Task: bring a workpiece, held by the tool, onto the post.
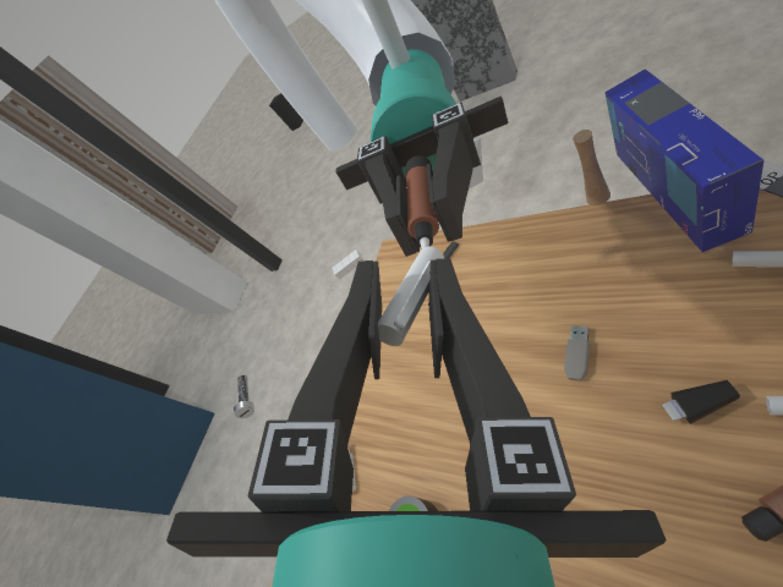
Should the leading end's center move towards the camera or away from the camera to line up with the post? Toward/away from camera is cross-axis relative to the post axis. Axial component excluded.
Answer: away
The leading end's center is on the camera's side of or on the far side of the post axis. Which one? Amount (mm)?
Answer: camera's side, 1.3 mm
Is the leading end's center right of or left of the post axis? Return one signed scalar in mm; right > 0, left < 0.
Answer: 2.4
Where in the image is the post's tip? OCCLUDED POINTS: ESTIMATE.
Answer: [425, 250]
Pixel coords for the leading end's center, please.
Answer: [432, 256]
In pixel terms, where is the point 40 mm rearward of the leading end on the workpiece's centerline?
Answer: [390, 332]
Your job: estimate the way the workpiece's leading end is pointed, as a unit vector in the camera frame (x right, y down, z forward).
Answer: [0.41, -0.67, 0.62]
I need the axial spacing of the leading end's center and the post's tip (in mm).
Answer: 5.9 mm
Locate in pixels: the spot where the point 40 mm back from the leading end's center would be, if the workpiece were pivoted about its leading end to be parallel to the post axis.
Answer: [440, 338]
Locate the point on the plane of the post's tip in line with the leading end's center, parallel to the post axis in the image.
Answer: [431, 247]
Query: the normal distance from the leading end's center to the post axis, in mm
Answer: 2.7 mm
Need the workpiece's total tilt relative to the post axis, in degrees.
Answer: 24 degrees
